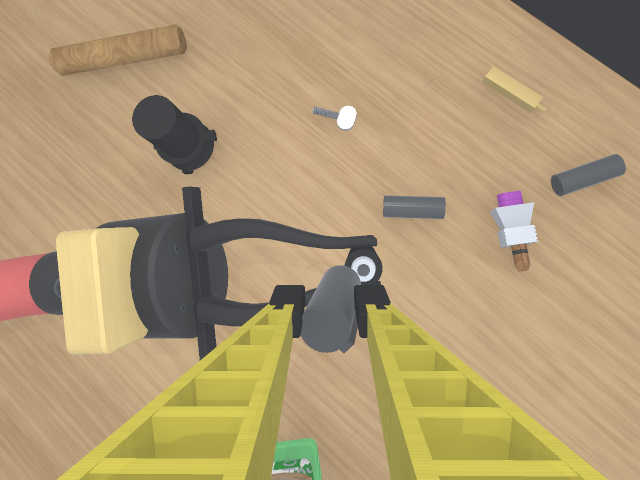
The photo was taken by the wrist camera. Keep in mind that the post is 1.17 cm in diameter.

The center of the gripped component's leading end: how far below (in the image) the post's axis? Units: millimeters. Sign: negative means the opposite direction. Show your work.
Leading end at (341, 284), post at (363, 271)
Gap along the axis ≈ 12.5 mm
Pushed straight on, it lands at (342, 280)
Its miss has a component of 8.9 px down in the image
Scale that way ≈ 2.24 px/mm
Offset = 8.9 / 2.24 = 4.0 mm
Final answer: 4.0
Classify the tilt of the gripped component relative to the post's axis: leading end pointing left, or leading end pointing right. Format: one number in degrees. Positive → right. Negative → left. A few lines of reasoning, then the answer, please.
Leading end at (341, 284)
30 mm back along its center line: (331, 311)
If it were straight, that would be at (337, 295)
The difference has a component of 6.4 px left
At about 2.86 px/mm, that's 6.4 / 2.86 = 2.2 mm
Its back end leans asin(2.2 / 30) = 4° that way, so its leading end points right
Final answer: 4
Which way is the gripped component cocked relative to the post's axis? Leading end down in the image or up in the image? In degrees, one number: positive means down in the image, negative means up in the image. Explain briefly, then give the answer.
Leading end at (341, 284)
30 mm back along its center line: (331, 311)
If it were straight, that would be at (337, 295)
The difference has a component of 15.9 px down in the image
At about 2.84 px/mm, that's 15.9 / 2.84 = 5.6 mm
Its back end leans asin(5.6 / 30) = 11° that way, so its leading end points up in the image
Final answer: -11
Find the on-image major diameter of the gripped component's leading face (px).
40
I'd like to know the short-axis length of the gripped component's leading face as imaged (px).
37
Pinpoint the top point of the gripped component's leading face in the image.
(340, 265)
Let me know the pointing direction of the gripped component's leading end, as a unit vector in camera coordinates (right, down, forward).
[0.17, -0.22, 0.96]
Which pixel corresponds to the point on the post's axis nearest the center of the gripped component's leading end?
(363, 274)
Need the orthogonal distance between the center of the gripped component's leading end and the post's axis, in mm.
10.3
